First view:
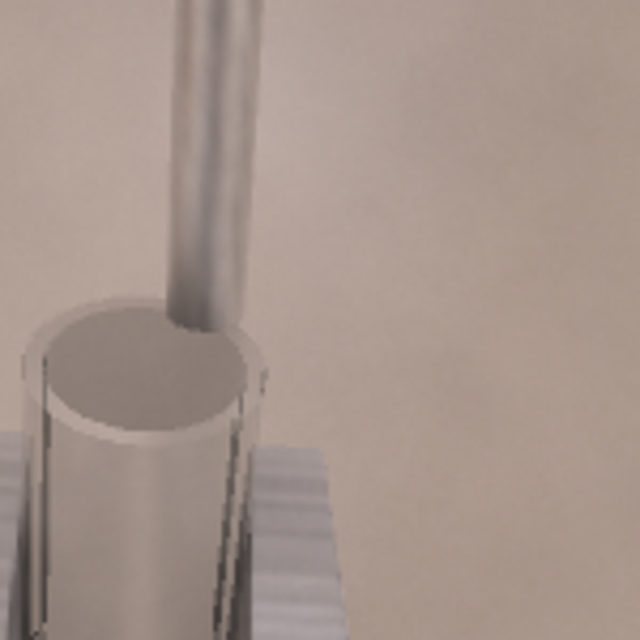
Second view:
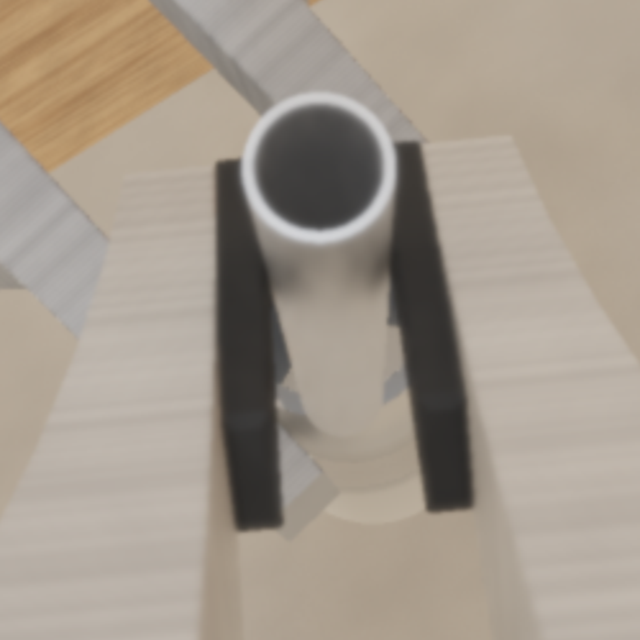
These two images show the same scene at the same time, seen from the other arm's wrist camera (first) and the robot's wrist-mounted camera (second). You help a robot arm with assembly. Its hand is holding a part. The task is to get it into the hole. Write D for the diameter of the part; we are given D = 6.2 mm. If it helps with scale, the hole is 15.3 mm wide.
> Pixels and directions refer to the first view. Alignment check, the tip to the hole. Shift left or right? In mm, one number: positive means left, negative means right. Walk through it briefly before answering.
Tip at x=205, y=309, hole at x=144, y=366
Gap along the axis ≈ 1.2 mm
Pushed straight in, it lands at x=204, y=321
Its miss has a component of 56.0 px right
Scale that way ≈ 13.05 px/mm
Offset = 56.0 / 13.05 = 4.3 mm
Answer: 4.3
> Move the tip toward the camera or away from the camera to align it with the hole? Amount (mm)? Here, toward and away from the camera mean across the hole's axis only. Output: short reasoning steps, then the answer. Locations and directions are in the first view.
Tip at x=205, y=309, hole at x=144, y=366
Gap along the axis ≈ 1.2 mm
Pushed straight in, it lands at x=204, y=321
Its miss has a component of 49.4 px away from the camera
Scale that way ≈ 7.82 px/mm
Offset = 49.4 / 7.82 = 6.3 mm
Answer: toward, 6.3 mm
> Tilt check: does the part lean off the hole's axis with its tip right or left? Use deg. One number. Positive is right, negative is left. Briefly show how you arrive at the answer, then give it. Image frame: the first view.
Tip at x=205, y=309
20 mm back along its center line: x=215, y=76
If it were straight, that would be at x=224, y=79
The difference has a component of 8.6 px left
At about 14.14 px/mm, that's 8.6 / 14.14 = 0.6 mm
Its tail end leans asin(0.6 / 20) = 2° that way, so its tip points right
Answer: 2
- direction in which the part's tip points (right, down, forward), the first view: [-0.04, 0.78, 0.62]
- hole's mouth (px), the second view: x=329, y=297
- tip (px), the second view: x=342, y=394
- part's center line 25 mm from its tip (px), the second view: x=337, y=349
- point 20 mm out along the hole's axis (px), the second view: x=313, y=252
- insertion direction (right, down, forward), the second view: [0.08, 0.26, 0.96]
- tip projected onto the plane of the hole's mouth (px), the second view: x=342, y=396
